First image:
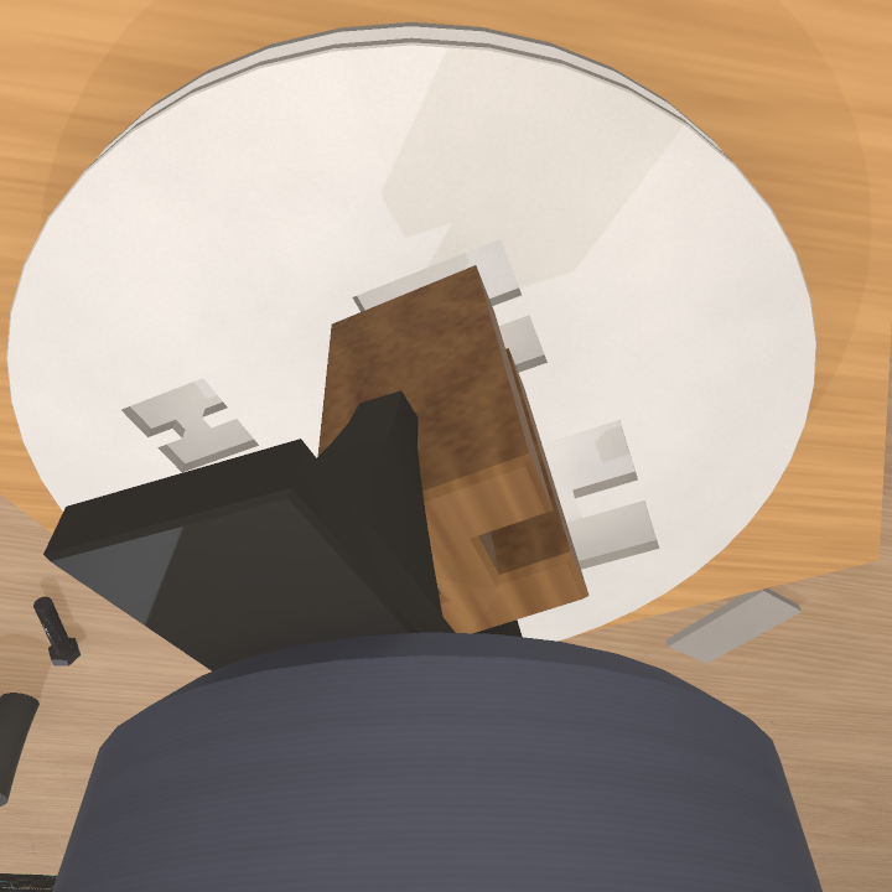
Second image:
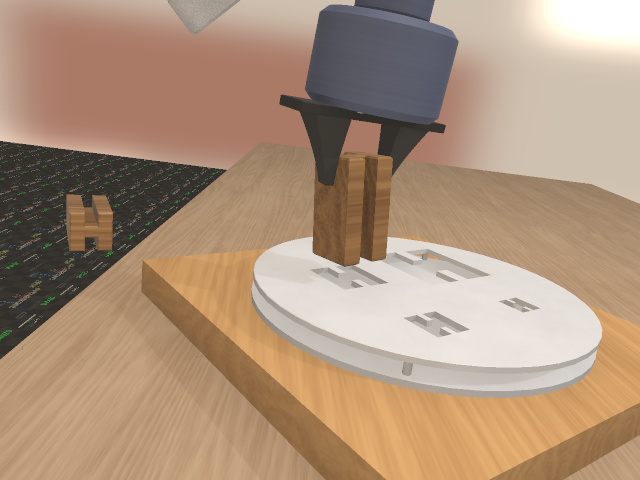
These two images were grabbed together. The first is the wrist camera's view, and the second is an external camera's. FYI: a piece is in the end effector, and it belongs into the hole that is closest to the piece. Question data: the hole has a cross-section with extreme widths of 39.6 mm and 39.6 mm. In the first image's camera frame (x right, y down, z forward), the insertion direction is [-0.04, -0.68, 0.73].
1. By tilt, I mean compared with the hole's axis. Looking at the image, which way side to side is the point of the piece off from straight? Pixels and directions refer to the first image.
Left

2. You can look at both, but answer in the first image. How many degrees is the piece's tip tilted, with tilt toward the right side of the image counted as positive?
-3°
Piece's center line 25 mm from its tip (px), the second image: (350, 220)

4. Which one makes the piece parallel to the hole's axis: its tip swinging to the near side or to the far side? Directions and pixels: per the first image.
Near side
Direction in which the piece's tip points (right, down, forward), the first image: [-0.08, -0.62, 0.78]
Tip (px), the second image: (348, 256)

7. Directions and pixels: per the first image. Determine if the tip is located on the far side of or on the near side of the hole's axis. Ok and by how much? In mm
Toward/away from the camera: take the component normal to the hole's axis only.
5 mm to the near side
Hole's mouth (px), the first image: (454, 331)
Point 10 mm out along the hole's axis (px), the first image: (456, 353)
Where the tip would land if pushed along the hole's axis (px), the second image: (345, 279)
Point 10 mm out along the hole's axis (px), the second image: (350, 262)

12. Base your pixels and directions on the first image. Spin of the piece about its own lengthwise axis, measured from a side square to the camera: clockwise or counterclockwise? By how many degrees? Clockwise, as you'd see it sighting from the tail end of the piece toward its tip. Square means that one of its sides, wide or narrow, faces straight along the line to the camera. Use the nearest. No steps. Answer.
16° counterclockwise
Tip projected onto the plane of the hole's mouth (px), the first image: (430, 318)
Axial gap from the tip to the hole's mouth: 16 mm
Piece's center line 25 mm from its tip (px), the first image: (439, 415)
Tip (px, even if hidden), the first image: (432, 354)
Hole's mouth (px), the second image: (348, 276)

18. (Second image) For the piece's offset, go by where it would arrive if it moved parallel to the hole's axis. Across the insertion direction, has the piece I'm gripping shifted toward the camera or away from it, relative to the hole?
It has shifted toward the camera.
